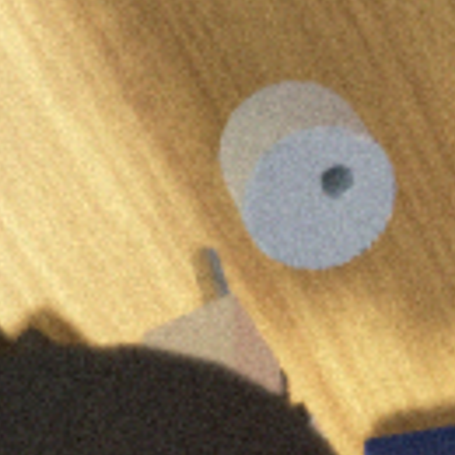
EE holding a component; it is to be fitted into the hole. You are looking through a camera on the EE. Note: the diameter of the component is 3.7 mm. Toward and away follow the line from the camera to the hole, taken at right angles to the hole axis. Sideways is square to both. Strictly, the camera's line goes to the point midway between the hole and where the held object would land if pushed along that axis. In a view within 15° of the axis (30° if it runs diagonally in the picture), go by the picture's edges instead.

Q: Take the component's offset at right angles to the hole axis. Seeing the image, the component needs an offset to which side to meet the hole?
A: The right

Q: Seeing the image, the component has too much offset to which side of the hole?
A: The left
